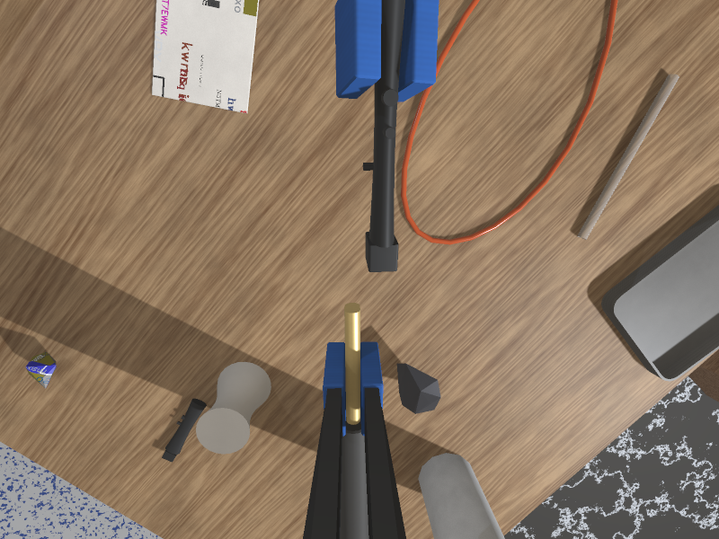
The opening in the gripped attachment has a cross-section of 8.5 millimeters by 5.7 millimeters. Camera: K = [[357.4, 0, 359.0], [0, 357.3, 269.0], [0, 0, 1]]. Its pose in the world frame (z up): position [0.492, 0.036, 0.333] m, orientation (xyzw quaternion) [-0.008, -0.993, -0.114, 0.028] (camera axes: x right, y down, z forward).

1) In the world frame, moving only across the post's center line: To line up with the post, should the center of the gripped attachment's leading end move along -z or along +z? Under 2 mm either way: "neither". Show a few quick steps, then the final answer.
Move right ≈ -9.2 mm, along [-1.00, 0.01, 0.08]
Move farther from the camera ≈ -8.2 mm, along [-0.08, -0.11, -0.99]
z: -9.2 × 0.08 + -8.2 × -0.99 = 7.4 mm
So: +z
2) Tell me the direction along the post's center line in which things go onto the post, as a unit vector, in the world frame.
[0.00, 0.99, -0.11]
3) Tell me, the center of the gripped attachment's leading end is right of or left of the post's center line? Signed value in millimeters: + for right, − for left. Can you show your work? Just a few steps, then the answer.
Leading end at (380, 264), post at (352, 307)
Gap along the axis ≈ 12.1 mm
Pushed straight on, it lands at (380, 297)
Its miss has a component of 27.7 px right
Scale that way ≈ 3.01 px/mm
Offset = 27.7 / 3.01 = 9.2 mm
So: 9.2
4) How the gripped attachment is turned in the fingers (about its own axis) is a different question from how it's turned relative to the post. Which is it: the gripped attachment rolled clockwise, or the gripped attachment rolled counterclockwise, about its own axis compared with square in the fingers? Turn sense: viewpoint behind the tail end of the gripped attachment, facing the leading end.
Clockwise
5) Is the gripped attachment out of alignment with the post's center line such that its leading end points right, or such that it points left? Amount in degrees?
0 degrees
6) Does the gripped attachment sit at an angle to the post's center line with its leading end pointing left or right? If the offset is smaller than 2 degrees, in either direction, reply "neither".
neither
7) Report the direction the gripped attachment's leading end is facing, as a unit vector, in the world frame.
[0.00, 0.97, -0.23]
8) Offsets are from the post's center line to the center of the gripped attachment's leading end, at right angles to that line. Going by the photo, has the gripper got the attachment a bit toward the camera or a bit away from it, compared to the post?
A bit away from the camera, 8.2 mm.
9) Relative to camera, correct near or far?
Near
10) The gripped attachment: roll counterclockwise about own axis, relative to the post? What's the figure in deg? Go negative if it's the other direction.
3
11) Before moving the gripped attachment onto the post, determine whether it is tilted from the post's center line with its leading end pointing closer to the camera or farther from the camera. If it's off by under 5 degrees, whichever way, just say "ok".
Farther
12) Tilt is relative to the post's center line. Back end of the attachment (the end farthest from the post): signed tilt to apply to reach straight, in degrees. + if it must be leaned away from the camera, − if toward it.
7°
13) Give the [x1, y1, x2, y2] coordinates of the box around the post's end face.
[344, 302, 360, 313]
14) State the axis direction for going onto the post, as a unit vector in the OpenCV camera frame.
[0.00, 0.94, 0.33]
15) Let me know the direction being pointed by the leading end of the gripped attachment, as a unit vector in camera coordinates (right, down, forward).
[0.00, 0.89, 0.45]
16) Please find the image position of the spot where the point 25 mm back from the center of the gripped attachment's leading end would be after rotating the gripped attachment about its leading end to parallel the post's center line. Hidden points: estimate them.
(382, 187)
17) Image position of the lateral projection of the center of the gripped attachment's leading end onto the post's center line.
(351, 272)
